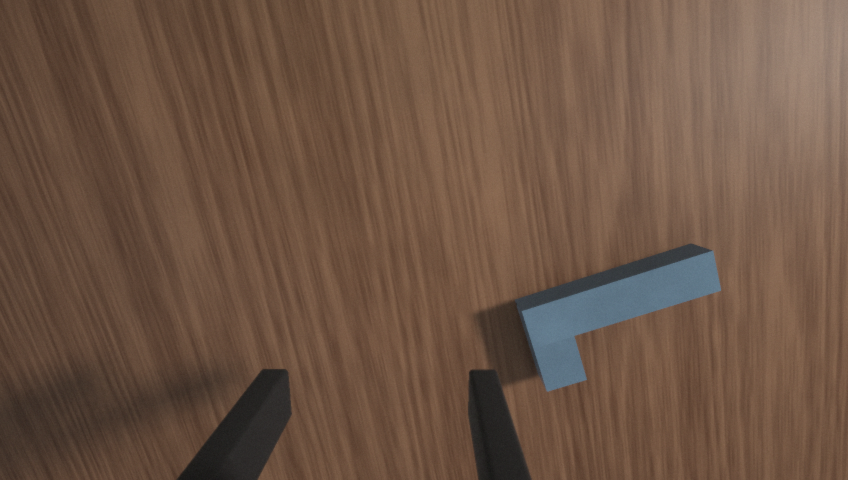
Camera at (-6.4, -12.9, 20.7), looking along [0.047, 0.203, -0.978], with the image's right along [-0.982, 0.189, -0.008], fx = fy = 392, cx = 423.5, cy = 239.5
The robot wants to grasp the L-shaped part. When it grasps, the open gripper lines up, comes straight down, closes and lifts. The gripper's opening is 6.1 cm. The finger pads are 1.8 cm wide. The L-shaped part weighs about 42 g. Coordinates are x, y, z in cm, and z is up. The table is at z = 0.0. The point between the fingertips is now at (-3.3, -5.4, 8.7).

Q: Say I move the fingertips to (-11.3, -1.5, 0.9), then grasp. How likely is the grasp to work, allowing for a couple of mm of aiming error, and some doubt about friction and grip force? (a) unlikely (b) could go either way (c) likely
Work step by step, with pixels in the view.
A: Open fingertips: (497, 349) and (609, 349)
Their height above the table: 0.9 cm
Way in: clear.
The fingers overlap it by 0.8 cm from their tips.
Width at the pads: 2.8 cm
Once gripped, the pads press on it head-on.
Weight: about 42 g
Center of mass: (600, 308), 3.3 cm horizontally from the middle of where it's gripped
The pads can hold that.
Answer: c

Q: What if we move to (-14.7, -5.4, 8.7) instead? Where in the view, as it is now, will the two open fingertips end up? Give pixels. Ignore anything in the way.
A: (622, 336) and (808, 336)

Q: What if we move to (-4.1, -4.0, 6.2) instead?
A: (338, 385) and (487, 385)

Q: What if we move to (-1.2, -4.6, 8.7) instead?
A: (235, 422) and (410, 423)

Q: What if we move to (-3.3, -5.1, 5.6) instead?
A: (317, 355) and (462, 356)
